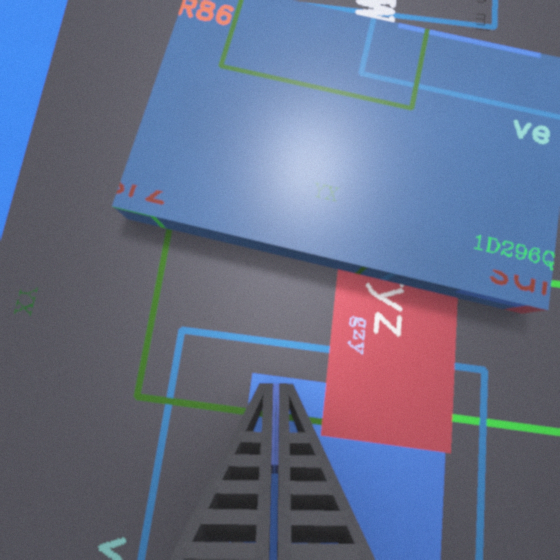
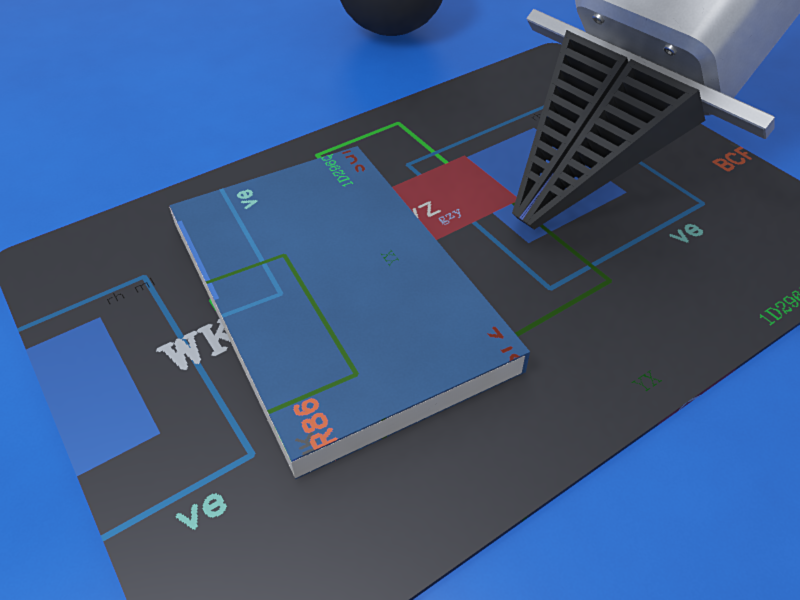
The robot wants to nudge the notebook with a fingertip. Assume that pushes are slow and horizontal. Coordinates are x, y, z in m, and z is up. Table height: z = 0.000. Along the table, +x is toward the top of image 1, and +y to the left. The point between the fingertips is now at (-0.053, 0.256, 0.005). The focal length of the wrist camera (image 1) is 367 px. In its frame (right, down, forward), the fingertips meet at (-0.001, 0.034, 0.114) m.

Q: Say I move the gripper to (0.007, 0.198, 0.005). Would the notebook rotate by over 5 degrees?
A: Yes.
